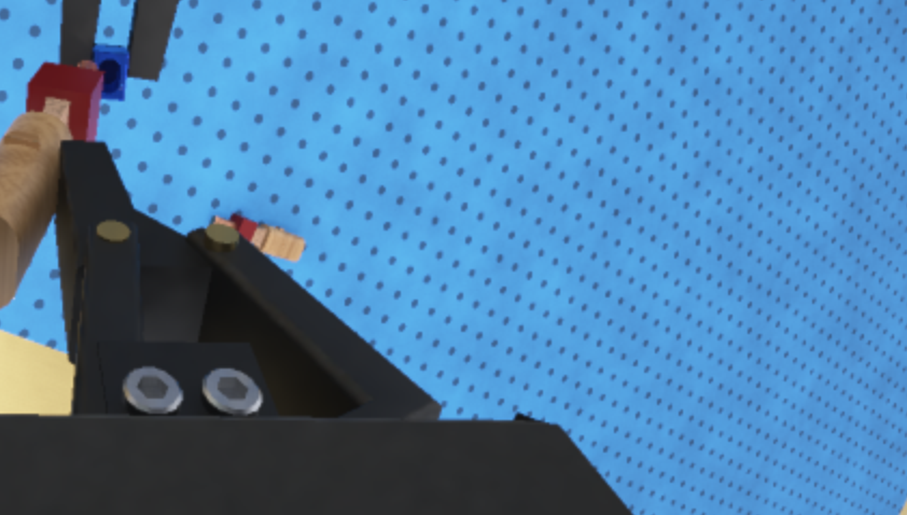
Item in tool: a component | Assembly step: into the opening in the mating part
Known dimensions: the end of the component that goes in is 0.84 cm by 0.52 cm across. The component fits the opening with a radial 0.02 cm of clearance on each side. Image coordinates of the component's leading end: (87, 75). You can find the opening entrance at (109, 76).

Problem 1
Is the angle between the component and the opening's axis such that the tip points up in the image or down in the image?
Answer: Up
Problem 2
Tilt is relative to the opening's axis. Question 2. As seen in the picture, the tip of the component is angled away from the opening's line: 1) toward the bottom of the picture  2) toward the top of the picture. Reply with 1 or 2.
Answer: 2
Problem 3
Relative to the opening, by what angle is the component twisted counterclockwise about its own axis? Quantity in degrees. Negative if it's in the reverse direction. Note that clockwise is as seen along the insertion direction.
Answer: -2.3
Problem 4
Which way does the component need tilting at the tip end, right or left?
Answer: Left
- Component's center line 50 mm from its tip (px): (30, 172)
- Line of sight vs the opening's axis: 7.1 degrees
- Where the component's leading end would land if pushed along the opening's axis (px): (87, 74)
